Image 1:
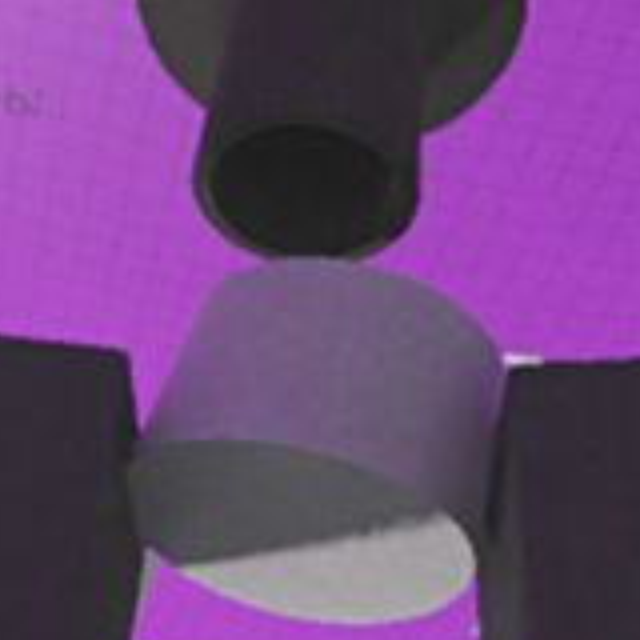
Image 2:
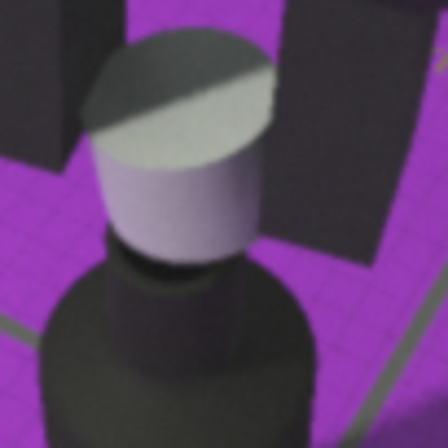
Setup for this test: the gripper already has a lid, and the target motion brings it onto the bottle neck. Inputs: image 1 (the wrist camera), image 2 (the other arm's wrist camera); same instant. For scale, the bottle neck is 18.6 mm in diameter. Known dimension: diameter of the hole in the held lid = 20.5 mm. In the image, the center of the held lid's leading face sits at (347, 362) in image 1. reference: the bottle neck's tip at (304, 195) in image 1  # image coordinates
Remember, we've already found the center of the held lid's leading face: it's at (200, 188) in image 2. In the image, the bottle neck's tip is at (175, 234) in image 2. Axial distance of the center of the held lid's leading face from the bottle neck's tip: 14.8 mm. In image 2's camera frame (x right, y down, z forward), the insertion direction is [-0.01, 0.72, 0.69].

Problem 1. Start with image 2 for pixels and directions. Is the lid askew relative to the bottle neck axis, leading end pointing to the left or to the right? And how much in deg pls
8° right

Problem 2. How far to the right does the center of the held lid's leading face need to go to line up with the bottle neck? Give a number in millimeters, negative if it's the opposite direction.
-3.1

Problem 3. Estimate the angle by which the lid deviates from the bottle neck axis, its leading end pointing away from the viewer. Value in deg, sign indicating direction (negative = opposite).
-3

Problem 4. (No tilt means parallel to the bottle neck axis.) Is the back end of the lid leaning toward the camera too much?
No

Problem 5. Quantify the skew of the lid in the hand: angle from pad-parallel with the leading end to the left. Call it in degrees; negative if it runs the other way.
-12

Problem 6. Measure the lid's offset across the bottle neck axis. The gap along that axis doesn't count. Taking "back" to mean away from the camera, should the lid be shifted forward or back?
back

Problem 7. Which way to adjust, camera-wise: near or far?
Far.
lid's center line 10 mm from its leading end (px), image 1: (314, 469)
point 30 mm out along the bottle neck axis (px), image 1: (261, 508)
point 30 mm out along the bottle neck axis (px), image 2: (173, 76)
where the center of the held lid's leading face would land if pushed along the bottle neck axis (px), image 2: (200, 261)
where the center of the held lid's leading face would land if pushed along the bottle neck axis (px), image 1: (358, 224)

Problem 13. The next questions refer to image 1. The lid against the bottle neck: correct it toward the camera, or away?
toward the camera
